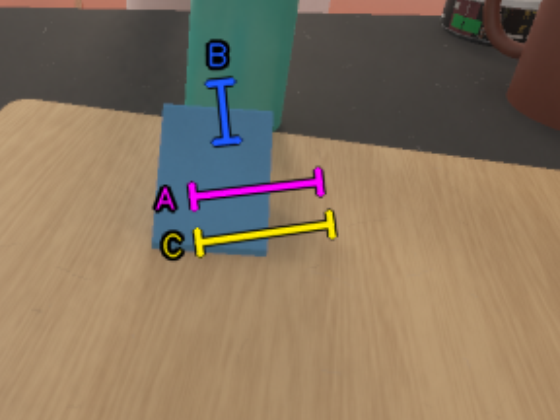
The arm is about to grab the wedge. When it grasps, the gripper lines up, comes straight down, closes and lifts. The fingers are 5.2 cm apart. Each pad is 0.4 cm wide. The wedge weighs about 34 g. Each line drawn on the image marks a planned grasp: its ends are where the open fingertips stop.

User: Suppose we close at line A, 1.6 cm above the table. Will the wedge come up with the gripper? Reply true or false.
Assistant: false
